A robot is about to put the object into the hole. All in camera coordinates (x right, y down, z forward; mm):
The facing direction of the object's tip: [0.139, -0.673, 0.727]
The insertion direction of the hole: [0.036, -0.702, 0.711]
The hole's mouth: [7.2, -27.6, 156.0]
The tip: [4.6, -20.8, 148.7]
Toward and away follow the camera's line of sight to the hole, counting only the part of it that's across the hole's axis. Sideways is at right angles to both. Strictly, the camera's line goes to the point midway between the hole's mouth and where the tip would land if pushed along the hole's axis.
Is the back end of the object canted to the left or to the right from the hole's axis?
Left
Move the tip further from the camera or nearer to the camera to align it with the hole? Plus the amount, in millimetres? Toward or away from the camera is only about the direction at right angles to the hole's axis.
Further, 0.3 mm
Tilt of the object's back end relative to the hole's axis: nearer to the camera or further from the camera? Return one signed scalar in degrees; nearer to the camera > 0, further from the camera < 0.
2
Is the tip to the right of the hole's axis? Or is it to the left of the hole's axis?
Left
